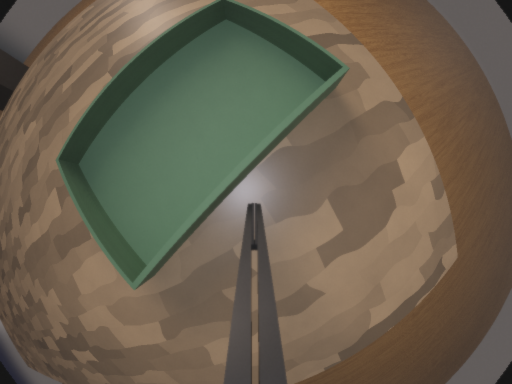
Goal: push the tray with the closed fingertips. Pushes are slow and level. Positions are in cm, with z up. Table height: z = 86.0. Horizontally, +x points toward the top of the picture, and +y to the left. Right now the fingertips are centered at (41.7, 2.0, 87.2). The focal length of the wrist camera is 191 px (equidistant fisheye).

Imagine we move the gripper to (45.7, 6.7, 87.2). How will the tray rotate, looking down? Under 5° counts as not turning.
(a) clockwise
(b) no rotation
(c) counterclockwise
a

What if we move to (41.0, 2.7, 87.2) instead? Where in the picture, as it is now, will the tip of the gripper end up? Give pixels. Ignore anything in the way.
(242, 218)

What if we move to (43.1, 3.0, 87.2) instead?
(239, 183)

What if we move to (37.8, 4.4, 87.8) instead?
(215, 269)
